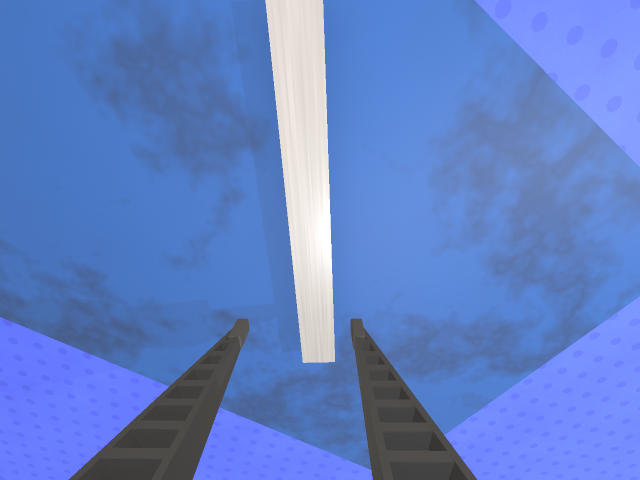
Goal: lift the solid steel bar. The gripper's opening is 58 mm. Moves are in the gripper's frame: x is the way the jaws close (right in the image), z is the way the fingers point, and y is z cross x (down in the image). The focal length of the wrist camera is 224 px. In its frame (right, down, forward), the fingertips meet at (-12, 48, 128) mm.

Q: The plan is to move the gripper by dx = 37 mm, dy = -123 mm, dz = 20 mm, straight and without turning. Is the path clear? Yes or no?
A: No
